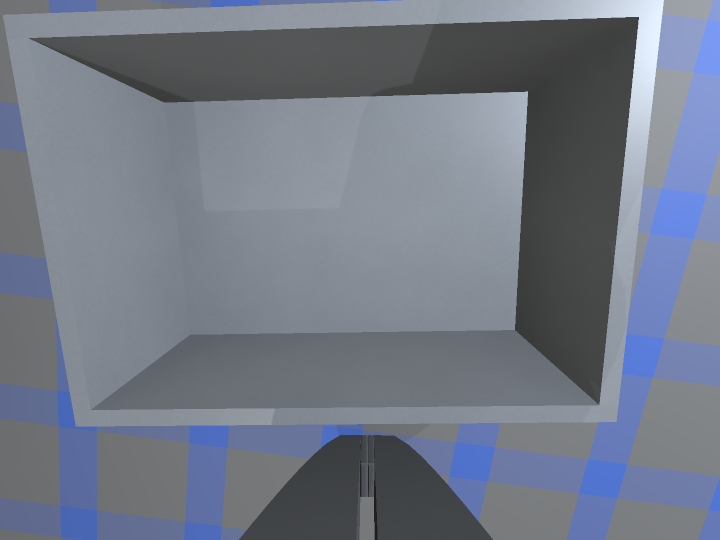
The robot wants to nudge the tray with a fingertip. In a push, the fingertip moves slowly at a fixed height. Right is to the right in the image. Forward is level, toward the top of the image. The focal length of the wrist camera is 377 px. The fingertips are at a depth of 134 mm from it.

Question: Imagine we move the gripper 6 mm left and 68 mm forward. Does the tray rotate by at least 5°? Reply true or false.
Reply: false

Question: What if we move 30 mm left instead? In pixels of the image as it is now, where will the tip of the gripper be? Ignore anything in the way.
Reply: [284, 448]
